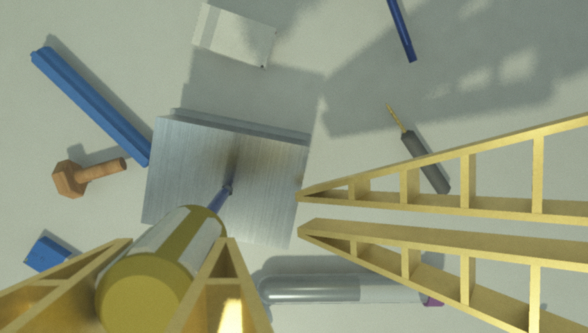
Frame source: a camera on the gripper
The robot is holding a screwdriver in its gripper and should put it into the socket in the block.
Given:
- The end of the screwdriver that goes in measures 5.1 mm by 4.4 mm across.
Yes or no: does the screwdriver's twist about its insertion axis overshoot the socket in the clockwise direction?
No
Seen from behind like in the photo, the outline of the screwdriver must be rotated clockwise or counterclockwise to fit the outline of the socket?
clockwise
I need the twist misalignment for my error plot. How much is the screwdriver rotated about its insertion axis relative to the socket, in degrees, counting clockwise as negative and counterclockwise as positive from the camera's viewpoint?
12°
